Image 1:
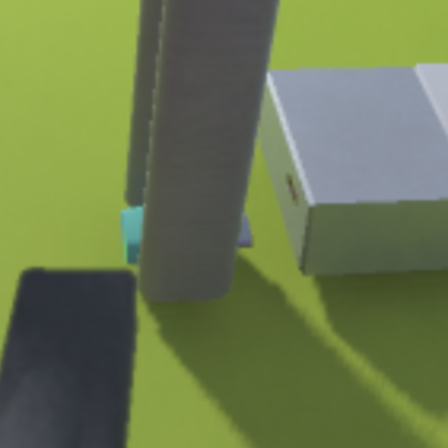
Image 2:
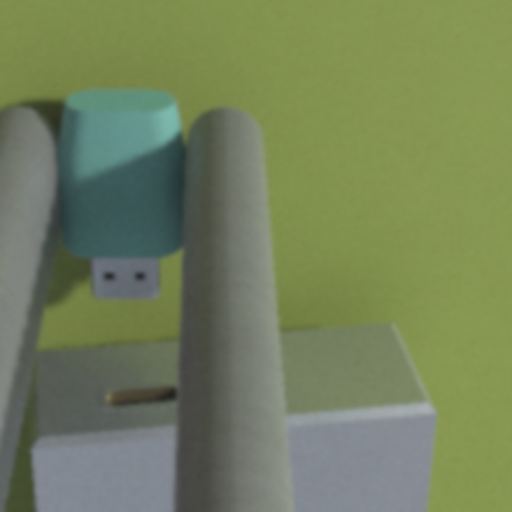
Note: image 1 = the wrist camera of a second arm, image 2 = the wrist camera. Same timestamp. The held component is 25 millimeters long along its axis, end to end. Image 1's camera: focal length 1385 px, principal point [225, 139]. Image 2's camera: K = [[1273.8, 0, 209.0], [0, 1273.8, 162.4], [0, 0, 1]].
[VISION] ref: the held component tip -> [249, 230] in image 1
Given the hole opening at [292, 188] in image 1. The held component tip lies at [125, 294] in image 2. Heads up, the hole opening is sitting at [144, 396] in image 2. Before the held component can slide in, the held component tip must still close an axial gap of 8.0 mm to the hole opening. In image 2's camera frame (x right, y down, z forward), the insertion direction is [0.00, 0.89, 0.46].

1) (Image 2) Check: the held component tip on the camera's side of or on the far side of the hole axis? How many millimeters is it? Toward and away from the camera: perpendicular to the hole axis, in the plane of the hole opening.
far side, 9.3 mm
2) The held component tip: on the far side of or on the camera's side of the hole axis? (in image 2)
far side
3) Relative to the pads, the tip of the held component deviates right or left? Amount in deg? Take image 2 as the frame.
0 deg
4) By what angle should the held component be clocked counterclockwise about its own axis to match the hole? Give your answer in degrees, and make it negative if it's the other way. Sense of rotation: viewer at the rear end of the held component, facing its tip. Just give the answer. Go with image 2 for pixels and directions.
8
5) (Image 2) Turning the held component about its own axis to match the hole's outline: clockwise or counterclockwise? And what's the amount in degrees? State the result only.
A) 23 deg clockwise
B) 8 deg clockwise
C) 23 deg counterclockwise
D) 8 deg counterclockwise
D
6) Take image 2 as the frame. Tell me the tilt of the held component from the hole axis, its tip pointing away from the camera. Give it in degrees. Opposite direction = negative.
-1
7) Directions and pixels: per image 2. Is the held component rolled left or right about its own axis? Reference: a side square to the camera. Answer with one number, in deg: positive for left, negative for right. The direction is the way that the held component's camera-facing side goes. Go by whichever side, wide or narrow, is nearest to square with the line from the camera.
4
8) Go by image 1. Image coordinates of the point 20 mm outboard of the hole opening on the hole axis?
[192, 192]
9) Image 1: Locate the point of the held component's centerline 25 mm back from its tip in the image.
[125, 237]
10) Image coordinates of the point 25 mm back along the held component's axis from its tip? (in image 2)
[120, 102]
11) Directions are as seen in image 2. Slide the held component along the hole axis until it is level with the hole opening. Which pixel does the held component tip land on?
[127, 349]
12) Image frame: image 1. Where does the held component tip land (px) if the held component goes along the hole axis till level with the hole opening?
[288, 229]
